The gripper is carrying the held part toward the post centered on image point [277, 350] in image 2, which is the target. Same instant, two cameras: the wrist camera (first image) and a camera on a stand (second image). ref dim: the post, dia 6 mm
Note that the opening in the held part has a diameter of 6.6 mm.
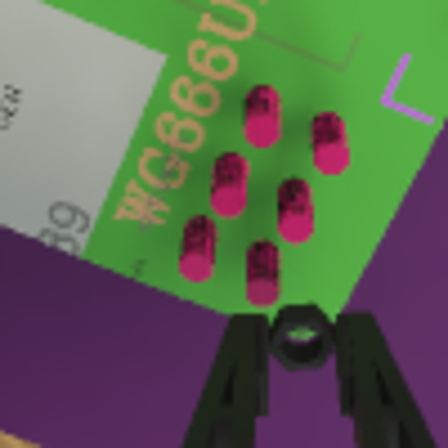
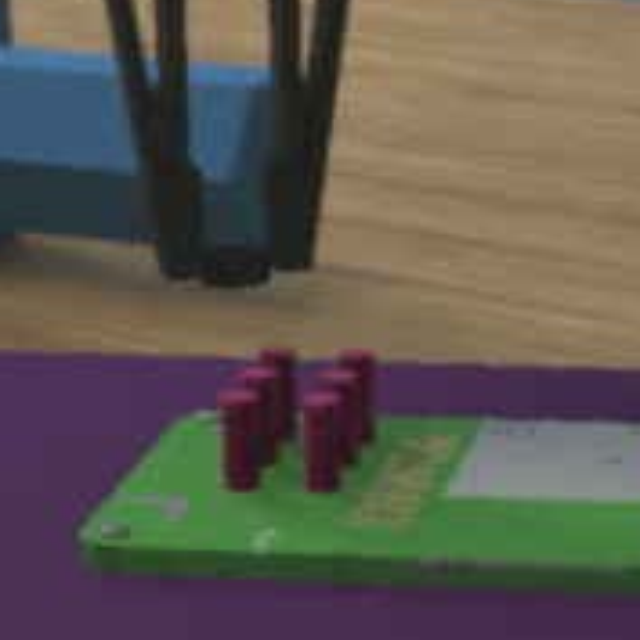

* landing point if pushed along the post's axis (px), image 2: (238, 353)
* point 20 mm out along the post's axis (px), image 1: (261, 360)
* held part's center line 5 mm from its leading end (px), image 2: (234, 250)
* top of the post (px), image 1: (262, 293)
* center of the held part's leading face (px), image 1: (300, 327)
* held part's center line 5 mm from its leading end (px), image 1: (302, 346)
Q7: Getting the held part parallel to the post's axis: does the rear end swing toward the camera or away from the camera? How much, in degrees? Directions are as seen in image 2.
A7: toward, 3°
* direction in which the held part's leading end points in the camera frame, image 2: [0.04, 0.96, 0.29]
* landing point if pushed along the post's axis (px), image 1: (299, 292)
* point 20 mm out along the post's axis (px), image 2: (274, 221)
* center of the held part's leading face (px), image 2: (236, 283)
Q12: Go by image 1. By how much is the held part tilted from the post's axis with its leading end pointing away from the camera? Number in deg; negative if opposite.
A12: -3
